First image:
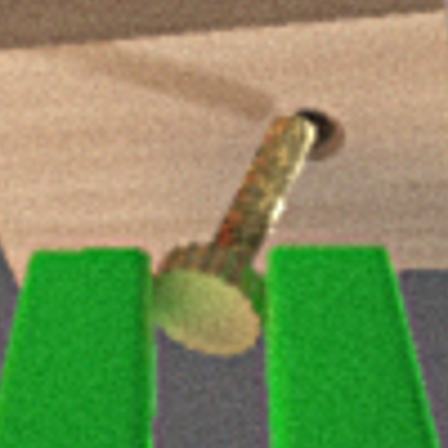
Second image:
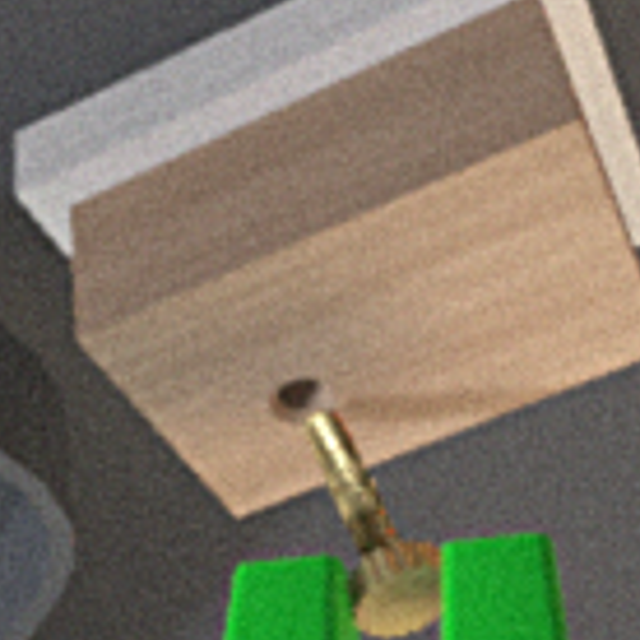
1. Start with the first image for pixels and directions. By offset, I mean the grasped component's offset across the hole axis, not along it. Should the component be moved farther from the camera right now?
Yes
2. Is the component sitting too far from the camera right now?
No
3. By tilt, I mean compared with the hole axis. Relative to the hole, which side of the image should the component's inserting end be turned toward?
Left
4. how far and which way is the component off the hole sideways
1.5 mm left
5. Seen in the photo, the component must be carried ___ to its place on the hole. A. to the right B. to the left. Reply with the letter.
A
